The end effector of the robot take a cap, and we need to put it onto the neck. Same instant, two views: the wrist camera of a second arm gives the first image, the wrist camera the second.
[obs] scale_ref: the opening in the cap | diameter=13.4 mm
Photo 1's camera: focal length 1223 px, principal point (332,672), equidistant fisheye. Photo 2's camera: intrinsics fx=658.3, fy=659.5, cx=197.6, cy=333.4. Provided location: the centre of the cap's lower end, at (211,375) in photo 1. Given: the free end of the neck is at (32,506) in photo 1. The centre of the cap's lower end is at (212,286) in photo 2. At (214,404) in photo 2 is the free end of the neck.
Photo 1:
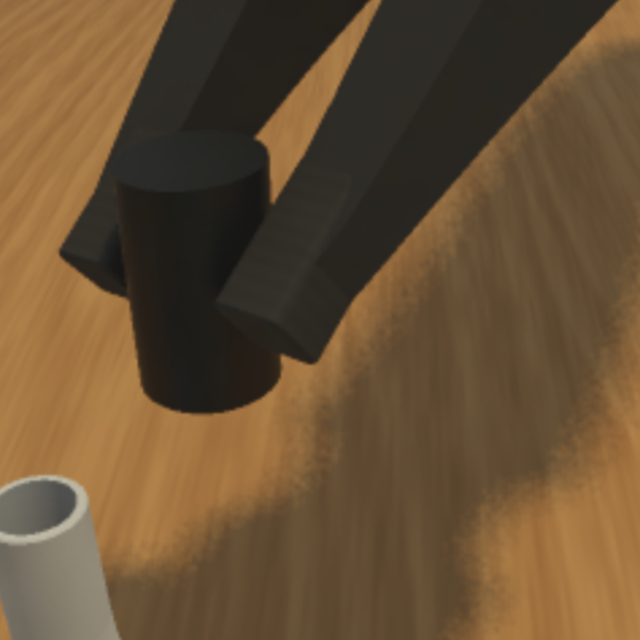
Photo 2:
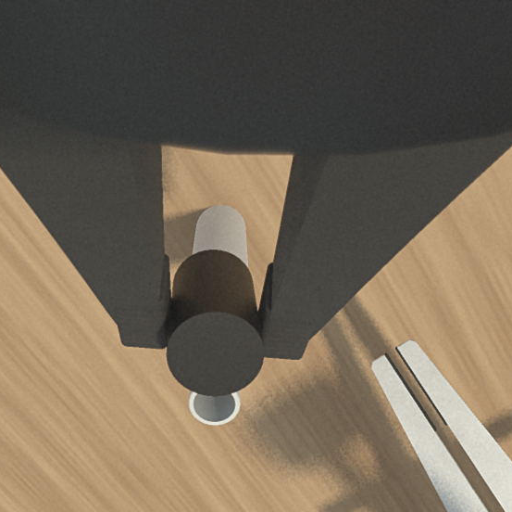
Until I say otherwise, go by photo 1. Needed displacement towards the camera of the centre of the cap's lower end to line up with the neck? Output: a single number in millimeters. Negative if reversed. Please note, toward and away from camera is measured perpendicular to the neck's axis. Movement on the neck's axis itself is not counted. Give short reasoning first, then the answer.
Photo 1: leading end at (211,375), neck at (32,506)
Photo 2: leading end at (212,286), neck at (214,404)
Let g be the gap along the axis, d the offset away from photo 1's camera, and s the offset to the right in photo 1
s ≈ 22.5 mm
In photo 1 it looks 10.5 mm out along the axis: 0.82 g + 0.57 d - 0.06 s = 10.5
In photo 2 it looks -24.8 mm out along the axis: 0.55 g - 0.53 d - 0.65 s = -24.8
Solving: g = 0.6 mm, d = 19.9 mm
Answer: 19.9

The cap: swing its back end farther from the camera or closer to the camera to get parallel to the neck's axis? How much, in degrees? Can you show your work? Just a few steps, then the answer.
If it were straight, the cap would be seen about 60° from end-on
It's seen about 57° from end-on
Its back end leans 60 - 57 = 3° closer to the camera, so its leading end points farther from the camera
Answer: Farther, 3 degrees

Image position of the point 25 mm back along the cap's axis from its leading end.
(192,188)

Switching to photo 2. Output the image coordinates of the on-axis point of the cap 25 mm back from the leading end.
(214,345)

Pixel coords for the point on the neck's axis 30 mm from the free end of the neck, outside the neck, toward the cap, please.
(211,490)

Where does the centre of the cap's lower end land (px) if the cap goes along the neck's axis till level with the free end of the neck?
(212,285)

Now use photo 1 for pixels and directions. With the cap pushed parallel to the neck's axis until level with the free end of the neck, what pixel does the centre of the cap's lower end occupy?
(211,379)

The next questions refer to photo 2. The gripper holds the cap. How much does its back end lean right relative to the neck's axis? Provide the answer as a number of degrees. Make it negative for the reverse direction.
2

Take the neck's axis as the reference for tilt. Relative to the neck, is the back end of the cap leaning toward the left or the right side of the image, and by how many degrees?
Toward the right side, 2 degrees
